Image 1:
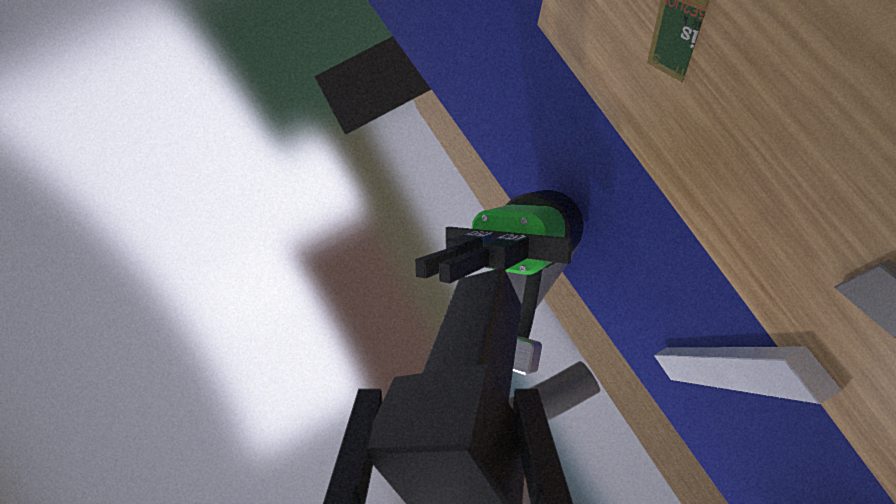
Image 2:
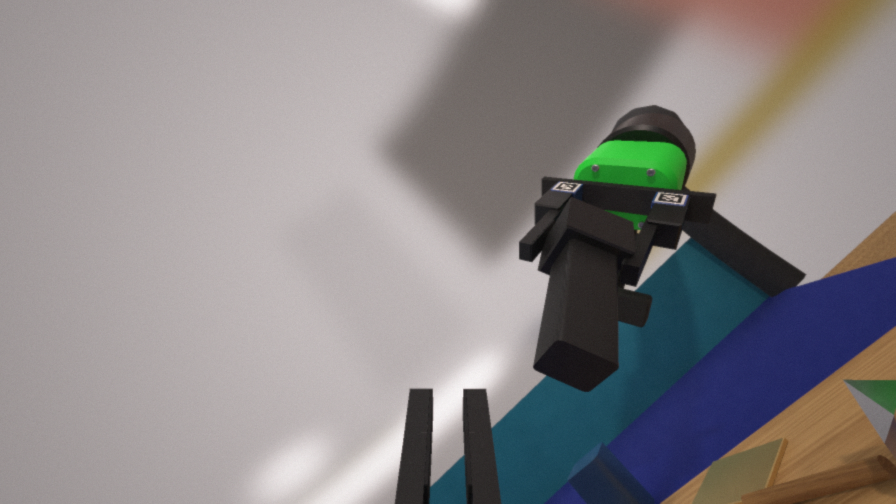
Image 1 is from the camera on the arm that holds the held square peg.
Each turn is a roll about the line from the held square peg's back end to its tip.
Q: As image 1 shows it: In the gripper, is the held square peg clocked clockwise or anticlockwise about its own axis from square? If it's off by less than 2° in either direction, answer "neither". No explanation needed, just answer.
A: Anticlockwise
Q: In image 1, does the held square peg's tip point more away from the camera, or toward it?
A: Away
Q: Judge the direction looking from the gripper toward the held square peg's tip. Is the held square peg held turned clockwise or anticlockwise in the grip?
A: Anticlockwise
